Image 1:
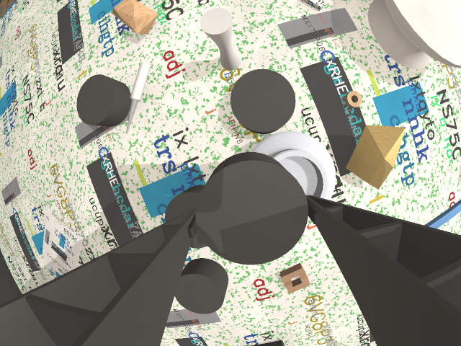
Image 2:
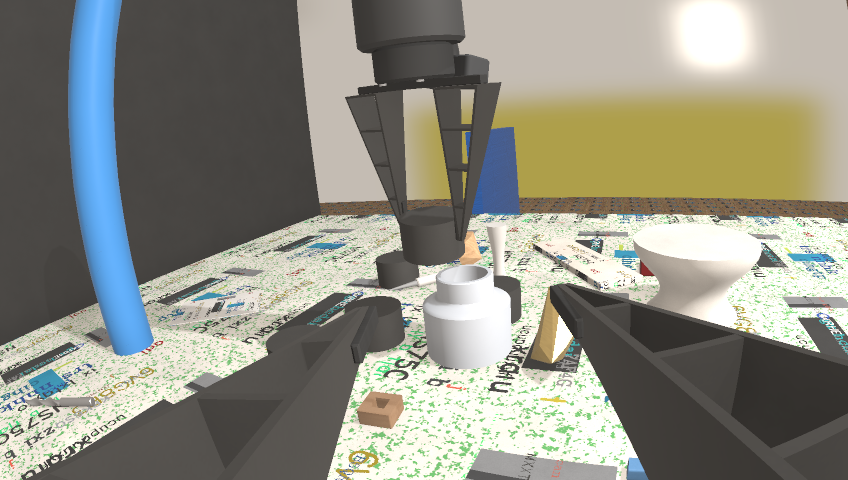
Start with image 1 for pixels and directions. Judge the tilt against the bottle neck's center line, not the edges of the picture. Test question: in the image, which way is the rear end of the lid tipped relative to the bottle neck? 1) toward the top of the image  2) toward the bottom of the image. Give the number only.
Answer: 2
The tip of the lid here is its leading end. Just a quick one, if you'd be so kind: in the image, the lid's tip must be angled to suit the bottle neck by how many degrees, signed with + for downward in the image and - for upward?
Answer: +4°
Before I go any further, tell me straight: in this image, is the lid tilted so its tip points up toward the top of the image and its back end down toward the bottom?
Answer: Yes
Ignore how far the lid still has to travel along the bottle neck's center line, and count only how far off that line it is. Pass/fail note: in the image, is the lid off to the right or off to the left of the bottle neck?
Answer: Off to the left
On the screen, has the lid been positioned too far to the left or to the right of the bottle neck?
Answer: It has been positioned too far to the left.
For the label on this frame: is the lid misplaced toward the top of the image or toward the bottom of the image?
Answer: Bottom
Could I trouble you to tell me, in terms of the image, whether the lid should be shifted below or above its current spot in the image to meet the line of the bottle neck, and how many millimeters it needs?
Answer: Above, 3.7 mm
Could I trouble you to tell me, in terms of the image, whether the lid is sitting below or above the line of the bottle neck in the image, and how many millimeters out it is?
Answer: Below, 3.7 mm
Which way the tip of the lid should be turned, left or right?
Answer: It should be turned to the right.
